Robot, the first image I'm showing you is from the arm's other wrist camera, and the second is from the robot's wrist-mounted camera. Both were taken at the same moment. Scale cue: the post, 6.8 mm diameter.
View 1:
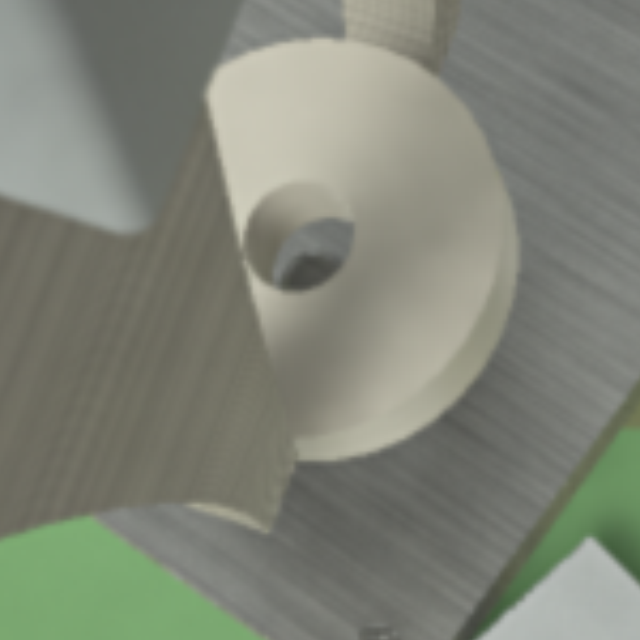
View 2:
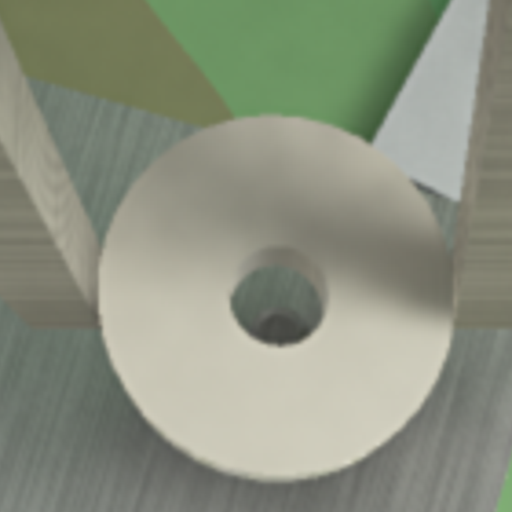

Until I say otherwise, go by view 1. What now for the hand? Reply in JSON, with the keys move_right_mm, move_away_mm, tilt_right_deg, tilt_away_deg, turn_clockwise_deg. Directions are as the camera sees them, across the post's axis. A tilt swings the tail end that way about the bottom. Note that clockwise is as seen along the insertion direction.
{"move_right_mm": -1.2, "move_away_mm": 1.0, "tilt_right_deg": 8, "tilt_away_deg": 1, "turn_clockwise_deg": 0}

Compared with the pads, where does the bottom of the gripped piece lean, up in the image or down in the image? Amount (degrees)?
up, 6.1°

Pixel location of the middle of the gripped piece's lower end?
[325, 270]

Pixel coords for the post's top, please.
[313, 278]

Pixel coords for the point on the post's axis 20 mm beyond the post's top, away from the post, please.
[272, 171]

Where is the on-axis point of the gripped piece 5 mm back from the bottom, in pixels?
[309, 249]

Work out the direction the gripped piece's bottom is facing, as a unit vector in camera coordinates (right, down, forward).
[0.22, 0.12, 0.97]

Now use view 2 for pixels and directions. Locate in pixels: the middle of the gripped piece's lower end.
[276, 312]

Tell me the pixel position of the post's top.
[278, 334]

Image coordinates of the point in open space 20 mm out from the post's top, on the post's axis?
[263, 272]

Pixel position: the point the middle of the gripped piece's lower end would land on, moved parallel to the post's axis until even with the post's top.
[277, 320]

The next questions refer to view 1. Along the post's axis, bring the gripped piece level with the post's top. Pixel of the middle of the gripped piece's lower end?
[330, 282]

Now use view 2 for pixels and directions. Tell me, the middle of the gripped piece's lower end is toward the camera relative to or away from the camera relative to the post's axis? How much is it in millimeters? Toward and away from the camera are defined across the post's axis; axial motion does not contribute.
away, 1.5 mm

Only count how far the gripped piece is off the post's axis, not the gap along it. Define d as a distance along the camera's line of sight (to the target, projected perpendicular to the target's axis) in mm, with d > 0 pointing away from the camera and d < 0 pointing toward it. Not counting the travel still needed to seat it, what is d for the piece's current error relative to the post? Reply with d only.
1.5
